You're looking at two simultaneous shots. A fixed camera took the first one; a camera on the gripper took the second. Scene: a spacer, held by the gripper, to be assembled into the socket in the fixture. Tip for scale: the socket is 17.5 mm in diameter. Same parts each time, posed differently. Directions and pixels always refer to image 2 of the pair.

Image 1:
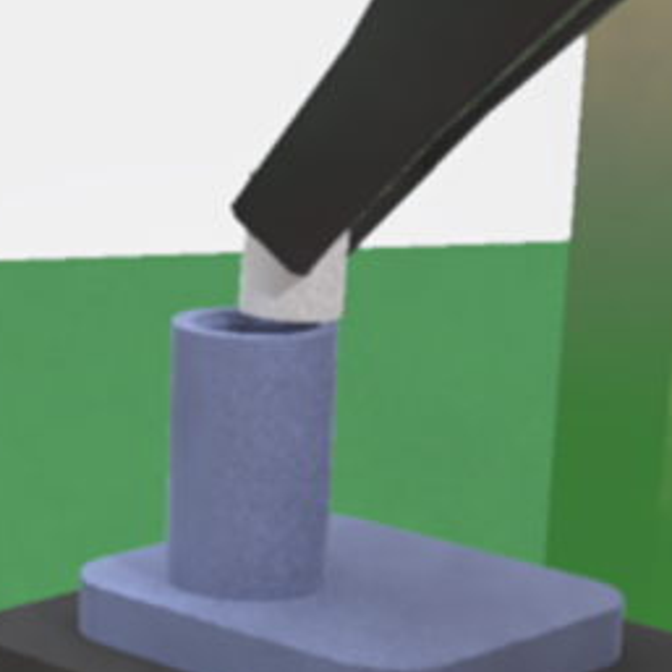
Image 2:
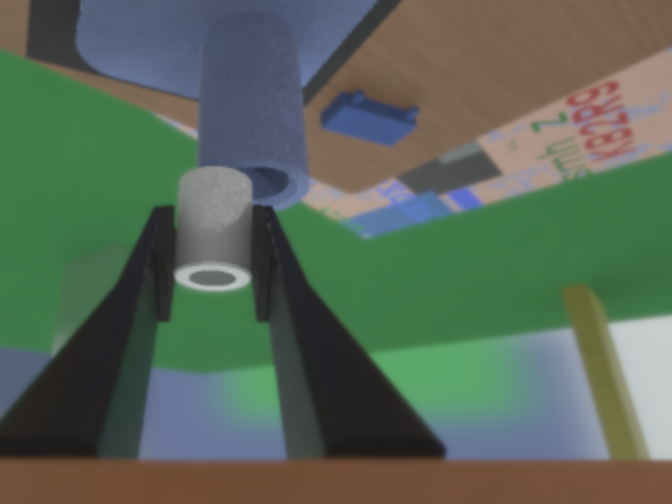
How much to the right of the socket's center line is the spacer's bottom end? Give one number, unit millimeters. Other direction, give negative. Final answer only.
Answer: -8.8
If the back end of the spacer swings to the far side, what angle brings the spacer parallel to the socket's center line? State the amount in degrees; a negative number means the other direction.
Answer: 2
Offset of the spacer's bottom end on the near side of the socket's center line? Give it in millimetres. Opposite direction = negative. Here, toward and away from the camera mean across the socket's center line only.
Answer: 3.2
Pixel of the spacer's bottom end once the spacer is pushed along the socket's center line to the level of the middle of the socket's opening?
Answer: (215, 183)

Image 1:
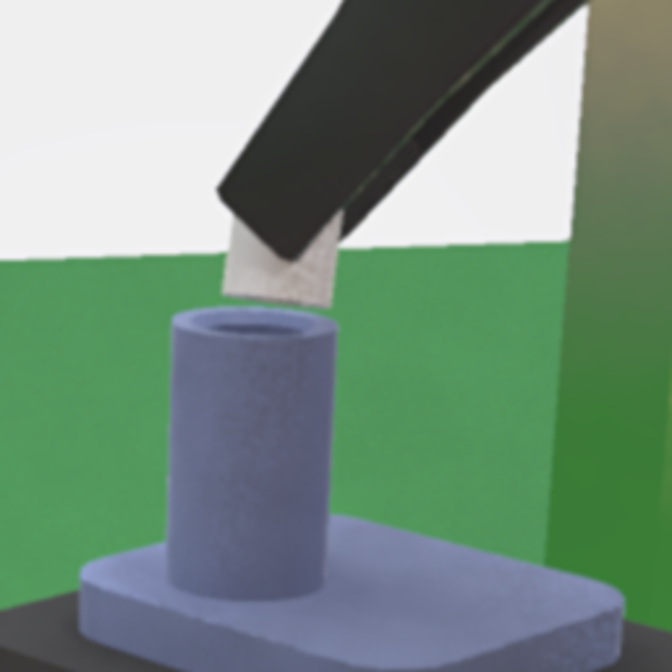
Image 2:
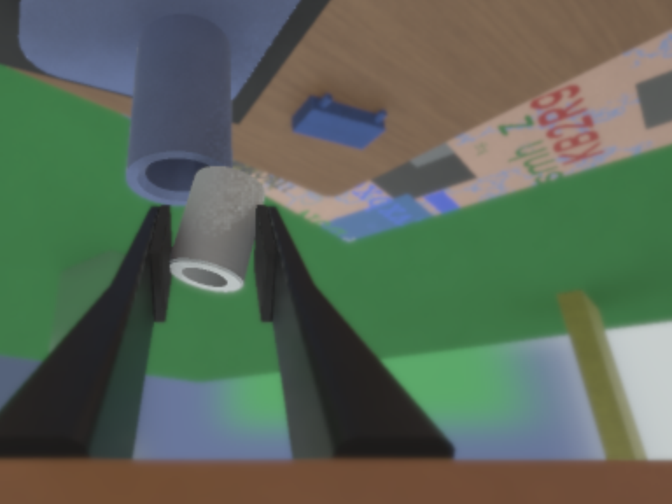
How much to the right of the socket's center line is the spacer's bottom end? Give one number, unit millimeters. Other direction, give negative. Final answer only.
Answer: 12.2
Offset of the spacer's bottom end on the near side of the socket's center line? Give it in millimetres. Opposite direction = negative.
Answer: 8.2
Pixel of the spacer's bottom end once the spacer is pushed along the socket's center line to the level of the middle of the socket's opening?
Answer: (229, 164)

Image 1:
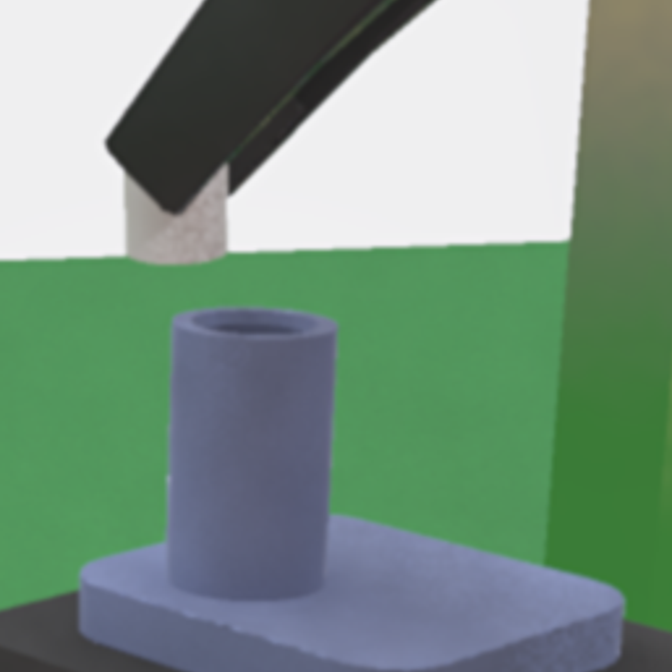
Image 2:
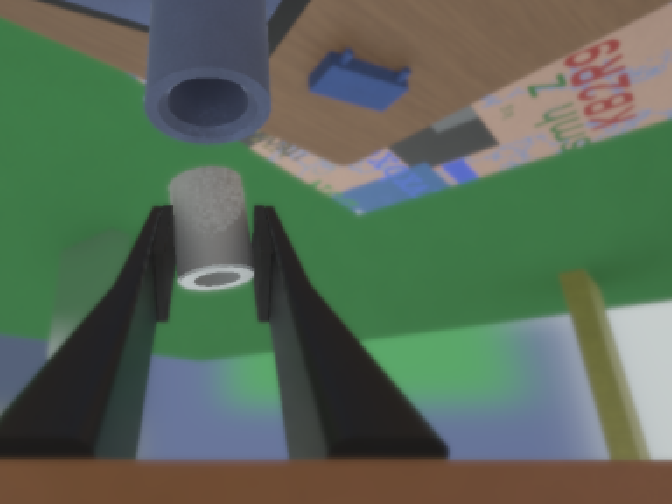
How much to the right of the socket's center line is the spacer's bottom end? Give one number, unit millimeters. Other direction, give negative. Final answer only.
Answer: -0.4
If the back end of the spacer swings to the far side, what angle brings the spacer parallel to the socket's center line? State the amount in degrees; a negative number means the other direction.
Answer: 0
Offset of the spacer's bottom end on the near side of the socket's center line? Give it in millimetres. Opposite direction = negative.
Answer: -14.3
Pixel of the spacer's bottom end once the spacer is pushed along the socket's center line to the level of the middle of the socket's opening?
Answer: (205, 146)

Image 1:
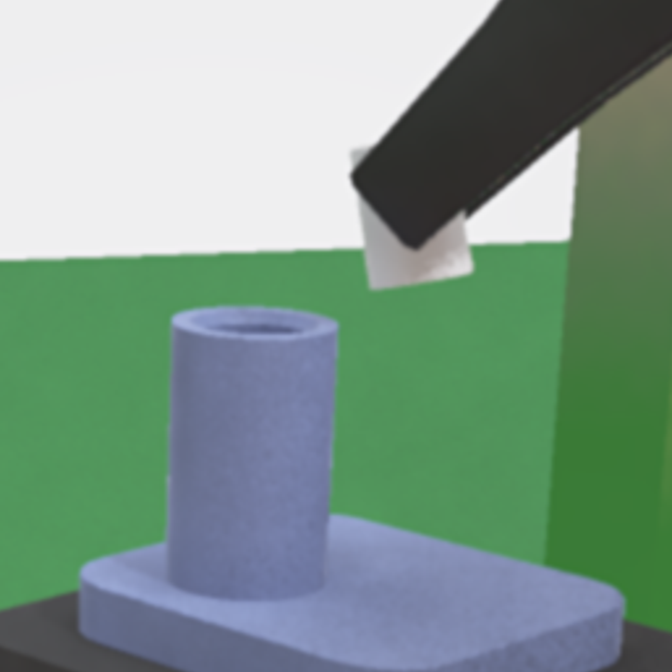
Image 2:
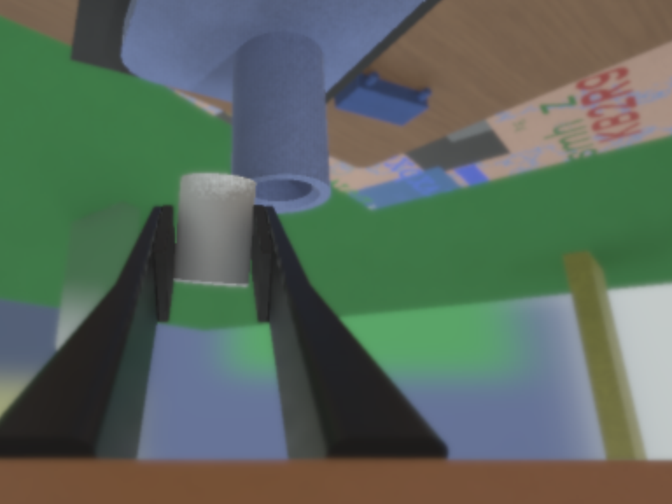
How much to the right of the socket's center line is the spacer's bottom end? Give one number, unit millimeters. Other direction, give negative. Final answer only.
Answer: -15.2
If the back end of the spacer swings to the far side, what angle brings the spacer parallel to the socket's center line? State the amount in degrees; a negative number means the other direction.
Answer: -14
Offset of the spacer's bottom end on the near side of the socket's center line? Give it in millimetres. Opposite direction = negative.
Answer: 23.8
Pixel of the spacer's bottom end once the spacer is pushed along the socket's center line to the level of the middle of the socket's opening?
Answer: (219, 155)

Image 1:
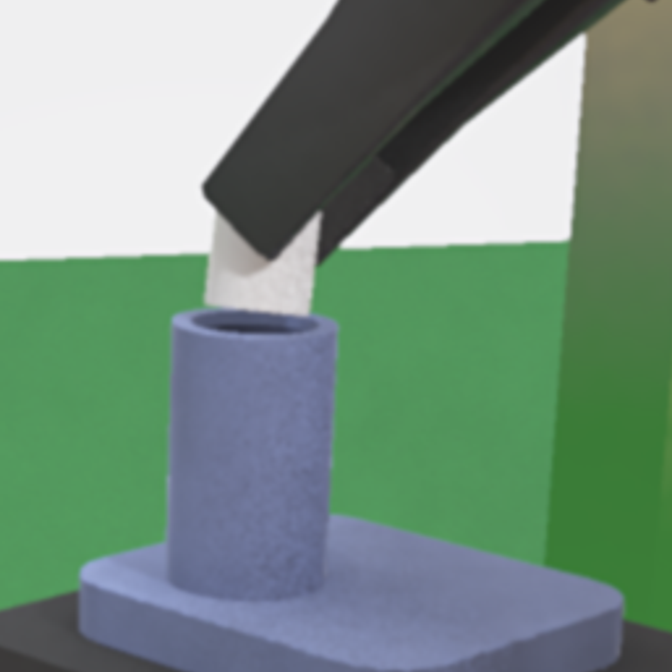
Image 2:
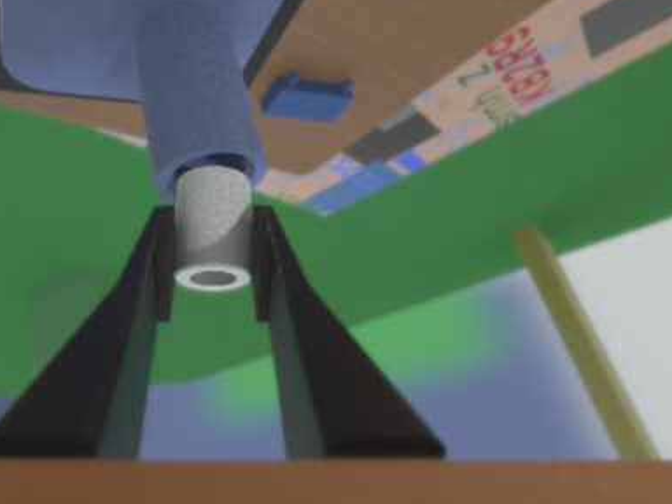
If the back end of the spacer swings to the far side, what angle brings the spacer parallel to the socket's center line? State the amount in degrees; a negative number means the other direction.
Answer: 2
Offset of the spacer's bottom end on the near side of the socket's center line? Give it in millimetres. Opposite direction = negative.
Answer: 0.2
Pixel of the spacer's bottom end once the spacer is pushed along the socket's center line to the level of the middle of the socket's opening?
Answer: (211, 178)
